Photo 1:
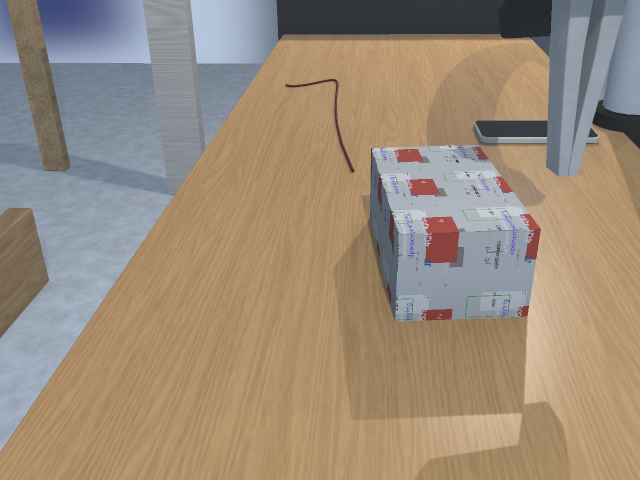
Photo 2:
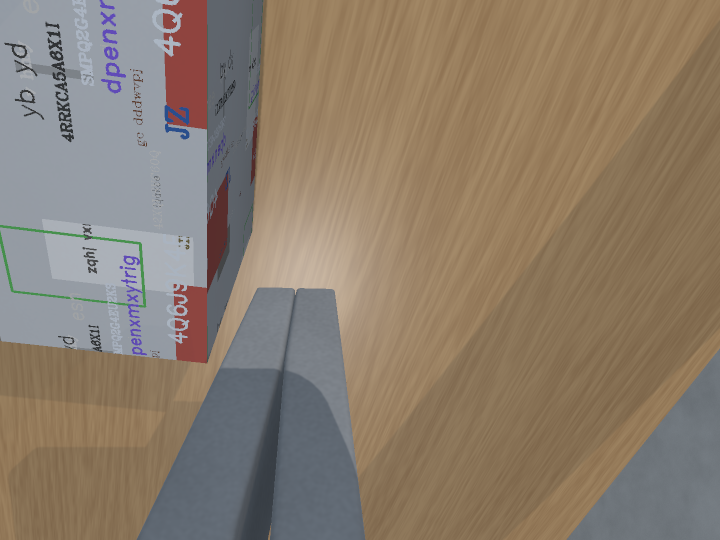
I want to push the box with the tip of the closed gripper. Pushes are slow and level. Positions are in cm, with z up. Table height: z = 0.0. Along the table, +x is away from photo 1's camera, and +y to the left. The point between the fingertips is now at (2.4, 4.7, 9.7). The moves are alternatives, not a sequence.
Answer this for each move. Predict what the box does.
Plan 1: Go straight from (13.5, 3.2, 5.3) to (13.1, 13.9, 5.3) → It slides, and turns counterclockwise by about 35° (seen from above).
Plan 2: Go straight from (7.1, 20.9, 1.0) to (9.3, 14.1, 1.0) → It slides, and turns clockwise by about 15° (seen from above).
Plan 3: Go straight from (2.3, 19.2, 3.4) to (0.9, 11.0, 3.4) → It slides, and turns counterclockwise by about 35° (seen from above).
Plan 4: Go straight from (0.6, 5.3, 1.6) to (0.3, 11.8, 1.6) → It slides, and turns clockwise by about 30° (seen from above).
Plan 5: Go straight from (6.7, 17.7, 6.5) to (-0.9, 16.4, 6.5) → It slides along with almost no turn.
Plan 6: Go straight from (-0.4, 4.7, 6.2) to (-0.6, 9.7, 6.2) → It slides, and turns clockwise by about 15° (seen from above).
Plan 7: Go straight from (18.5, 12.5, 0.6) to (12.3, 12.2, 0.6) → It slides along with almost no turn.
